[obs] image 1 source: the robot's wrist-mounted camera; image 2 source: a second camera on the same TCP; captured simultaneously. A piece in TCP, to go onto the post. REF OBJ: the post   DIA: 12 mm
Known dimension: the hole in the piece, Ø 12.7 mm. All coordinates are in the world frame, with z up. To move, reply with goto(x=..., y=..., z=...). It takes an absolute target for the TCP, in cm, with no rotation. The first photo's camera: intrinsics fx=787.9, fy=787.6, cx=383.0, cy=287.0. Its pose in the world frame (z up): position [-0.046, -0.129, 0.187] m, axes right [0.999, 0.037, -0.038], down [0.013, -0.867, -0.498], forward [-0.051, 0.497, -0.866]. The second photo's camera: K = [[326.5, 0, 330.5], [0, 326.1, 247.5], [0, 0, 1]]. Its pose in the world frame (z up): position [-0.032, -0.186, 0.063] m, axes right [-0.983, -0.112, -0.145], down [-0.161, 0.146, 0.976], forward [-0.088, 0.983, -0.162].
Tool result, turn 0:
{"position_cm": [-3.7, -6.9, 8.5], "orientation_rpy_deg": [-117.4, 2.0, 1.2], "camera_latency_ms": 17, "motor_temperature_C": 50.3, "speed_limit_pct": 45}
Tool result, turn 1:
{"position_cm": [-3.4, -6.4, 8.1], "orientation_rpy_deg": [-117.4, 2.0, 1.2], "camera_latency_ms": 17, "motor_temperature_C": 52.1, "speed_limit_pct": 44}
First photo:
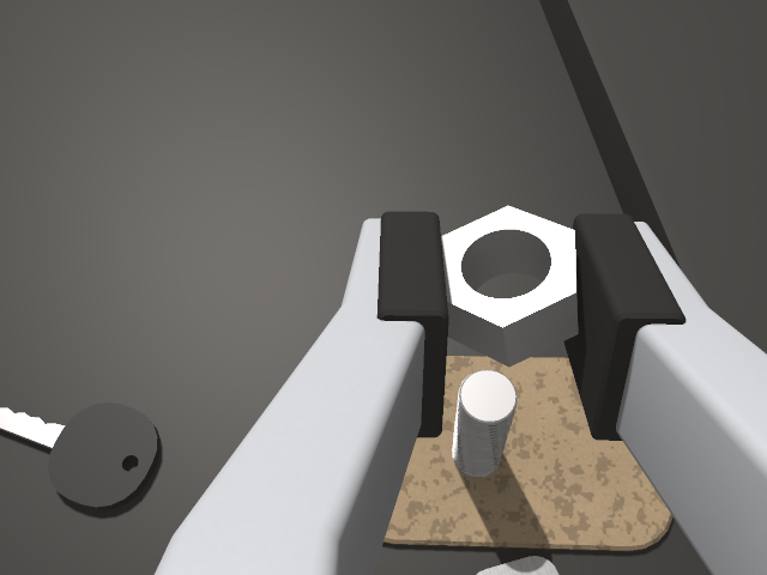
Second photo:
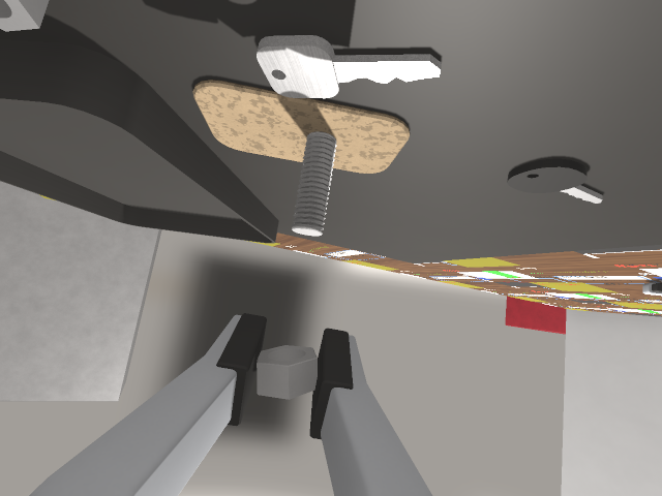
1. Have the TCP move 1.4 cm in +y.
goto(x=-3.4, y=-5.0, z=8.1)
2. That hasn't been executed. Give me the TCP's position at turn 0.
[-3.7, -6.9, 8.5]
